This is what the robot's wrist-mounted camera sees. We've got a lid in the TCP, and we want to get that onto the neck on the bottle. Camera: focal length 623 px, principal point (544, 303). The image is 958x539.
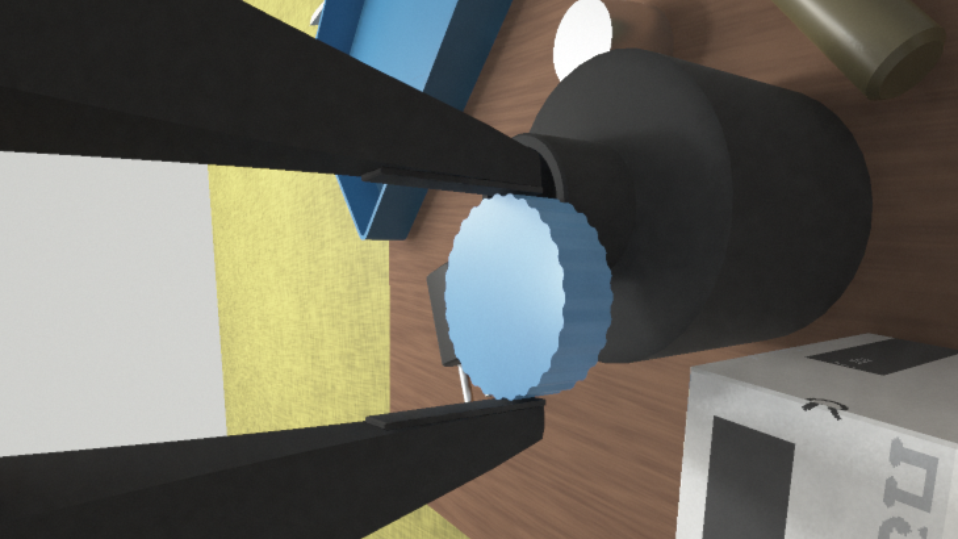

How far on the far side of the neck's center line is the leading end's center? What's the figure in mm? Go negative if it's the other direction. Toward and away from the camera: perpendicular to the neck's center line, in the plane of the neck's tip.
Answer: -12.4

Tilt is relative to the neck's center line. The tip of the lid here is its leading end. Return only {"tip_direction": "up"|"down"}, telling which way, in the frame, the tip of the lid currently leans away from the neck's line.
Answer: {"tip_direction": "down"}

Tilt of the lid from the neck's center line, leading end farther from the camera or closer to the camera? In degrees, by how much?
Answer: 1° farther

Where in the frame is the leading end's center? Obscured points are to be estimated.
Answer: (543, 296)

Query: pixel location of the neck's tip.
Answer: (519, 207)

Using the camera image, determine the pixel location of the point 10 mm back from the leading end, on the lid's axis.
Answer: (501, 297)

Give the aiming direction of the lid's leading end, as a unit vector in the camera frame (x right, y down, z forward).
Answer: [0.77, -0.02, 0.64]

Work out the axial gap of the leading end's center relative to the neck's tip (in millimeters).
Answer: 3.4

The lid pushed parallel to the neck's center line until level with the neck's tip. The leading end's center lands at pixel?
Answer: (556, 295)

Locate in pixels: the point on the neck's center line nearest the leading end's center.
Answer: (506, 206)
